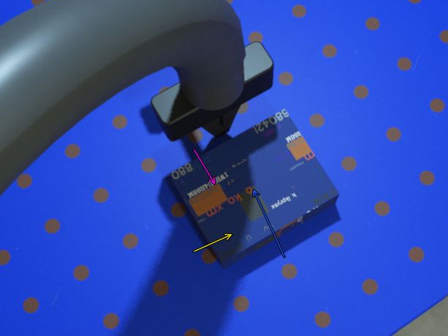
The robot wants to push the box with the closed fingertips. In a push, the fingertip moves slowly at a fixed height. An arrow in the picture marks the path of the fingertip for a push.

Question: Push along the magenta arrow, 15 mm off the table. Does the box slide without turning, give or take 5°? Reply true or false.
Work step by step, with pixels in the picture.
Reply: The push goes from (194, 149) to (214, 183).
In the picture, it goes mostly down.
The center of mass is at (254, 188).
The push's line passes left of the center of mass.
Pushing down, left of the center of mass, turns it counterclockwise.
Answer: false
